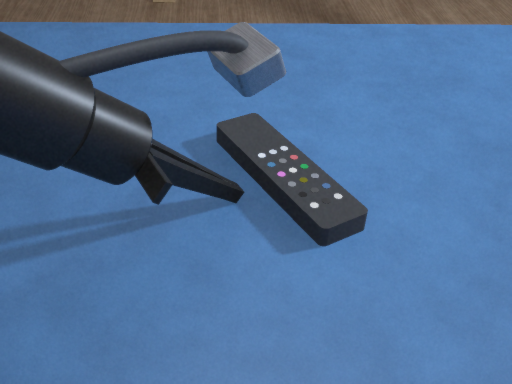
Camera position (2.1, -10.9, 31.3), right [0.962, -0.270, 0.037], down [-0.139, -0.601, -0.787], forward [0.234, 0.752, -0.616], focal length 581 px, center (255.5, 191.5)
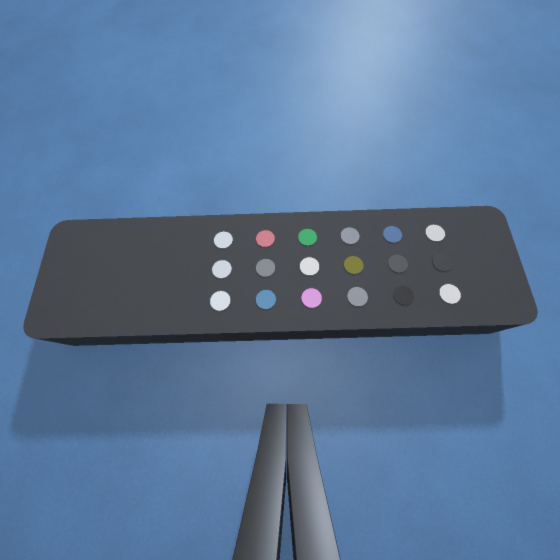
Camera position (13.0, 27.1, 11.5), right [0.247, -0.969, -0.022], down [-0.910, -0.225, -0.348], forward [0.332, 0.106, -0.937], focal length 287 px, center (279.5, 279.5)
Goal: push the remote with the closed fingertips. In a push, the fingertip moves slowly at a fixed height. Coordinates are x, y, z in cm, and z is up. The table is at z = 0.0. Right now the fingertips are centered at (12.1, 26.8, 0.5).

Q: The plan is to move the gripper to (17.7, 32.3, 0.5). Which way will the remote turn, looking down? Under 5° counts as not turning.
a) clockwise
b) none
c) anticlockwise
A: a
